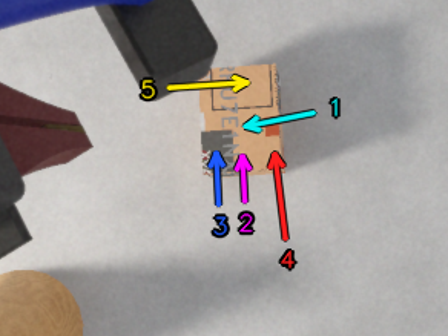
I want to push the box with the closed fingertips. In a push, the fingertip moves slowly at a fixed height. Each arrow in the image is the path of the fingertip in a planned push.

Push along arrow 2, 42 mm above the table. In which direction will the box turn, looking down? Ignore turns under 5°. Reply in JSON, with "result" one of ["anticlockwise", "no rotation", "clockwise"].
{"result": "no rotation"}
